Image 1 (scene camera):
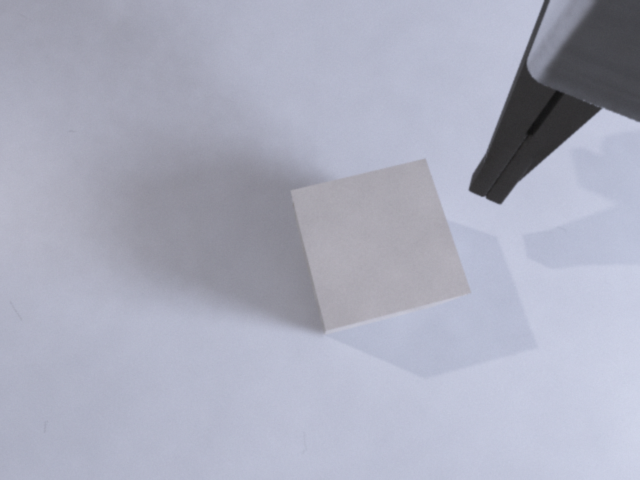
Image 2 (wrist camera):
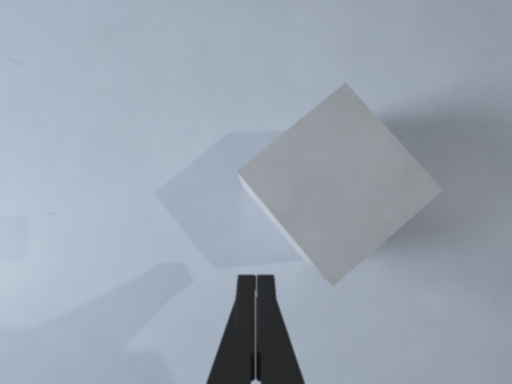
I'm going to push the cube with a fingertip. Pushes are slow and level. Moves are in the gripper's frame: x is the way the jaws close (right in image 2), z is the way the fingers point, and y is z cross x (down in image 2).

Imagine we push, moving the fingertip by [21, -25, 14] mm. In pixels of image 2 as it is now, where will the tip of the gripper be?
[311, 209]

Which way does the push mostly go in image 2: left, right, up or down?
up

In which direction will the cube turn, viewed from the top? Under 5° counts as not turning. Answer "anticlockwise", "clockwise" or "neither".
neither
